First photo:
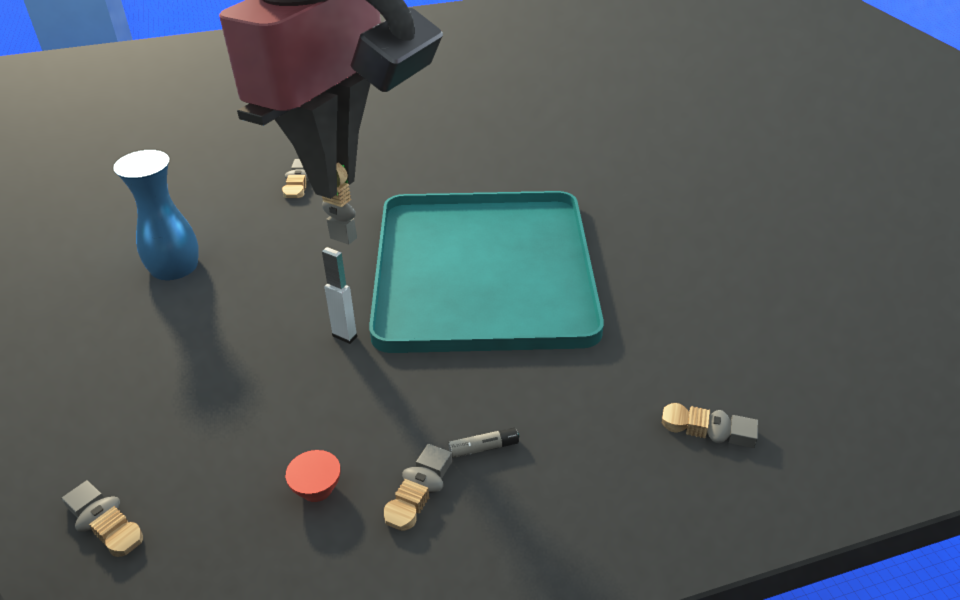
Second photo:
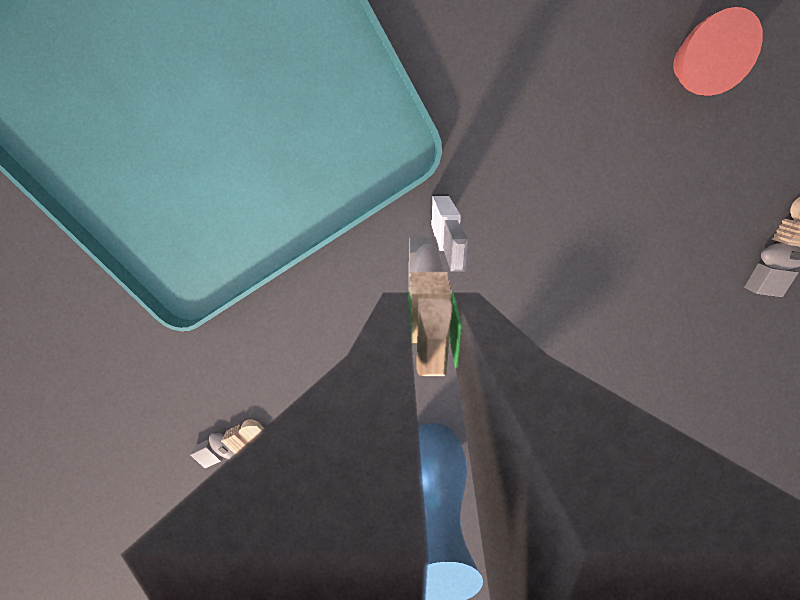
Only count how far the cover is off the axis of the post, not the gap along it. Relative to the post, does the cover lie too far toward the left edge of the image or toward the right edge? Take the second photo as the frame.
It lies too far toward the left edge.
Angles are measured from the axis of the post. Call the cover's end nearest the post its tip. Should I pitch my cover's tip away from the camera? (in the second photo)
Yes.
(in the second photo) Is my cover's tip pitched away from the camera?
No.
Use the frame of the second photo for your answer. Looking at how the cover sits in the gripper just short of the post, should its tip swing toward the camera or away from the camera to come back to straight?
Its tip should swing 2° away from the camera.
